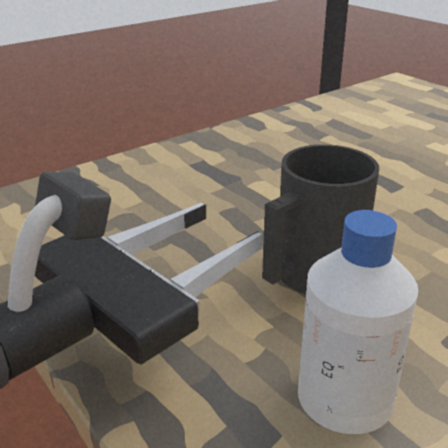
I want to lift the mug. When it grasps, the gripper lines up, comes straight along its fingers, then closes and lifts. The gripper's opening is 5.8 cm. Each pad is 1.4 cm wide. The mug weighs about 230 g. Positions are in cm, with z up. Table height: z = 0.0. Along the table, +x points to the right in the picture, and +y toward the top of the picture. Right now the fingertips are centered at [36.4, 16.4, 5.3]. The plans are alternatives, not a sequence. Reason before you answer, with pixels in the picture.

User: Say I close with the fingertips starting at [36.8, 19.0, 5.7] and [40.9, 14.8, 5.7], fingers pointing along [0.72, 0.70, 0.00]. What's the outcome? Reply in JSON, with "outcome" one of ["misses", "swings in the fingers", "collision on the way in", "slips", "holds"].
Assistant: Open fingertips: [235, 205] and [287, 231]
Their height above the table: 5.7 cm
Way in: a finger hits the mug at [273, 239].
Answer: {"outcome": "collision on the way in"}

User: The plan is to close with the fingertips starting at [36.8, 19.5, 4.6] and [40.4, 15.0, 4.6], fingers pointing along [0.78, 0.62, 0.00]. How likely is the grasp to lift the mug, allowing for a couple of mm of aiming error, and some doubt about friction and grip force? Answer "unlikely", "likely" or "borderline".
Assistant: Open fingertips: [234, 213] and [280, 242]
Their height above the table: 4.6 cm
Way in: a finger hits the mug at [263, 258].
Answer: unlikely
